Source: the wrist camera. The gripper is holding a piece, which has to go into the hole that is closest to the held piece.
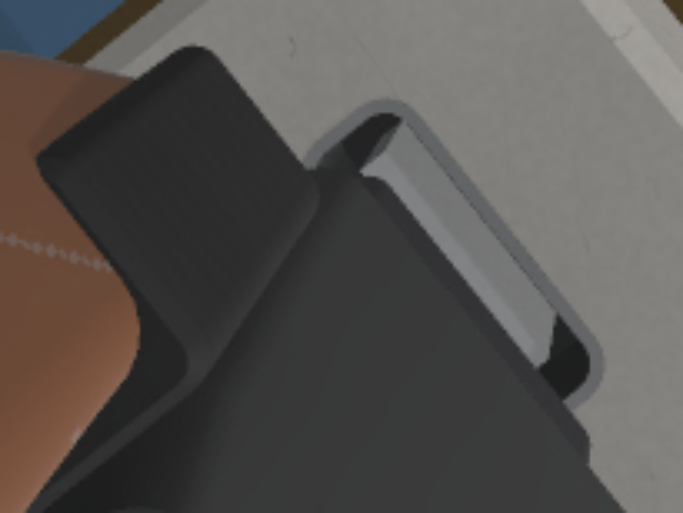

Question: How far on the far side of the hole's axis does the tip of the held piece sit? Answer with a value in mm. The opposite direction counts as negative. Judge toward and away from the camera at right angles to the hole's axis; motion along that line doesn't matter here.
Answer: 0.4
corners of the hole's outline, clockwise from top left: (302, 170), (390, 100), (602, 369), (514, 438)
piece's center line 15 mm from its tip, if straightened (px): (400, 467)
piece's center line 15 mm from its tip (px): (398, 476)

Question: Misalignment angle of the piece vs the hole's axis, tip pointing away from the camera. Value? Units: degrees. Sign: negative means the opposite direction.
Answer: -2

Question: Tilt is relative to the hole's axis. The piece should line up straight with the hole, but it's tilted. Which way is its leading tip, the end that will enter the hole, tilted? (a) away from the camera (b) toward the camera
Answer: b
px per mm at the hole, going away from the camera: 15.8
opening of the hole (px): (452, 269)

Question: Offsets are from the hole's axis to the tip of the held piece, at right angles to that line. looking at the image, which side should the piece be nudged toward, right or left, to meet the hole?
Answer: left
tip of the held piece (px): (443, 340)

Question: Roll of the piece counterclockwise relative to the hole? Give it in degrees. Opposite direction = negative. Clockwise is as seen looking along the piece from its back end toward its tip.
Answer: 0
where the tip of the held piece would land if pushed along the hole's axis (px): (463, 280)
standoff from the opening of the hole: 9.3 mm
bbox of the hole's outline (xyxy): [302, 100, 602, 438]
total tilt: 2°
